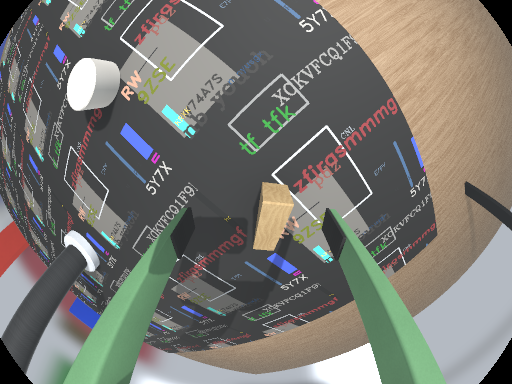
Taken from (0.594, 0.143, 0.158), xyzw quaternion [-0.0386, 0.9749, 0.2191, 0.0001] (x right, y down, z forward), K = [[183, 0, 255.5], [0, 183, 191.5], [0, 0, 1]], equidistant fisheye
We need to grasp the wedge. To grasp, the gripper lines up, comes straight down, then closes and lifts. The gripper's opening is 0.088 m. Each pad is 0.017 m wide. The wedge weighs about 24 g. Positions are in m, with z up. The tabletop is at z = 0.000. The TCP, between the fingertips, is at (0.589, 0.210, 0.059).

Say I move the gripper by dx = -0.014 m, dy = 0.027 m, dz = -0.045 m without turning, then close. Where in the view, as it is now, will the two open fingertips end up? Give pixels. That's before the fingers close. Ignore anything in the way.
(224, 217) and (316, 217)

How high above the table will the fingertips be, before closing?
0.014 m

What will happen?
It's held firmly, and lifts cleanly.

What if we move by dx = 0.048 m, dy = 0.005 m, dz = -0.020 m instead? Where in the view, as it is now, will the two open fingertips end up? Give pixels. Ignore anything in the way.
(150, 203) and (253, 206)

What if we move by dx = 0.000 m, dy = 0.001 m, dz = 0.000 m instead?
(193, 218) and (323, 219)

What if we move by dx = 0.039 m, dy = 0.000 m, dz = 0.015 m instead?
(136, 222) and (268, 229)

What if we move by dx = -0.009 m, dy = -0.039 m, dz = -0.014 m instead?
(209, 155) and (341, 158)

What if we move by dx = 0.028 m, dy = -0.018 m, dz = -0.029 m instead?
(170, 175) and (282, 175)

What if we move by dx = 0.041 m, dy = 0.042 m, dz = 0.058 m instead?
(126, 306) and (257, 330)
